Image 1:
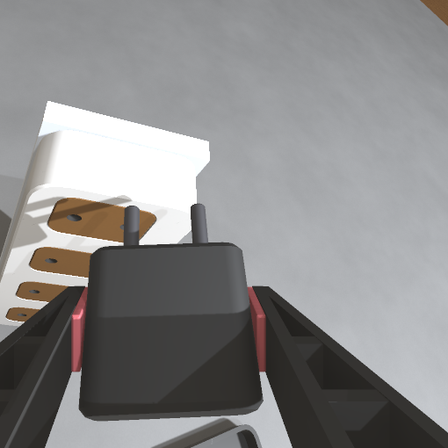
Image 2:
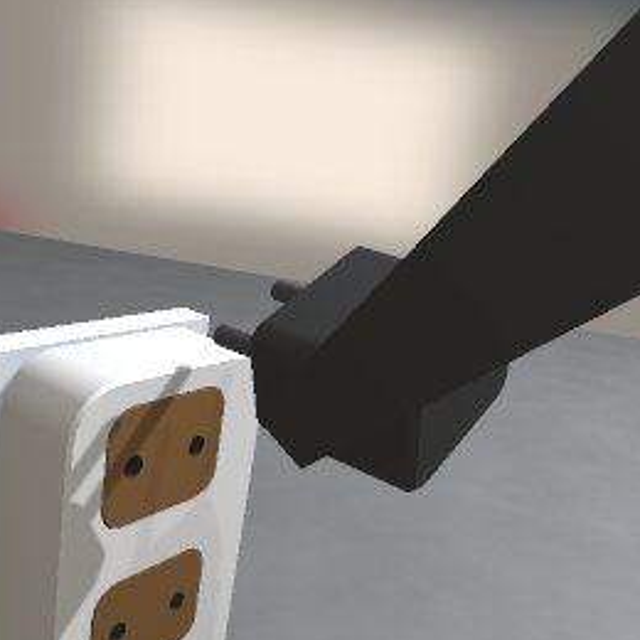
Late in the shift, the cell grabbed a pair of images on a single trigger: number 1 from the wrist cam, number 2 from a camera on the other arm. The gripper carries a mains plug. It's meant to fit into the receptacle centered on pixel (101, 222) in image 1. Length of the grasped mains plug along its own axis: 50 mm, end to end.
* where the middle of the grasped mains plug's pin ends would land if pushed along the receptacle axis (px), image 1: (164, 182)
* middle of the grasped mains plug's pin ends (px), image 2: (248, 310)
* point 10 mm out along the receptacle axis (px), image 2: (200, 473)

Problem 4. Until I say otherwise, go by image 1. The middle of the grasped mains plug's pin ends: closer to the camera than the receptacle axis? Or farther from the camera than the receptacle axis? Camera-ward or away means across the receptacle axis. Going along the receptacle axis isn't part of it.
closer

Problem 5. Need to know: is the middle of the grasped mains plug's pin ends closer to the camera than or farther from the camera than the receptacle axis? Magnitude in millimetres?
29 mm closer
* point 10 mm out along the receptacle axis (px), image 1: (98, 250)
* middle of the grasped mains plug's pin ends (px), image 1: (164, 206)
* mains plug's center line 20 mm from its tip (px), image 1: (167, 277)

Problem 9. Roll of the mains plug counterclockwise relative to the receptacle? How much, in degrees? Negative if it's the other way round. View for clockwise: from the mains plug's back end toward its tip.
+22

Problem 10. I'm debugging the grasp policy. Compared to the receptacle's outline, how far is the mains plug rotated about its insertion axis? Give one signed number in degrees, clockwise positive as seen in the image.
-22°
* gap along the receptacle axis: 8 mm
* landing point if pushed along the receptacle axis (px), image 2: (218, 300)

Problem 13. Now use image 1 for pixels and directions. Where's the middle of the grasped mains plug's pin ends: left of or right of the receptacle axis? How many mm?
20 mm right

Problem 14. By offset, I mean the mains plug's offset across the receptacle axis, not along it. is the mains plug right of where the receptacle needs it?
yes

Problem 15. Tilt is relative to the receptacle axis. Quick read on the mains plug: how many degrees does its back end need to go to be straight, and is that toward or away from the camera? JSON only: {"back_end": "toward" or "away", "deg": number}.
{"back_end": "toward", "deg": 2}

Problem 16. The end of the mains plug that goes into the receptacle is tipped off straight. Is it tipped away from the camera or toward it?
toward
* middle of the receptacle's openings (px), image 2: (166, 456)

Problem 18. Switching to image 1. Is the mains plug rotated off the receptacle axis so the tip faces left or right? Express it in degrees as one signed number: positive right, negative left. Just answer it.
-2

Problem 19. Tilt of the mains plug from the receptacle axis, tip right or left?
left
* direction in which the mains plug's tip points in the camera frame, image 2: [-0.80, -0.35, 0.48]
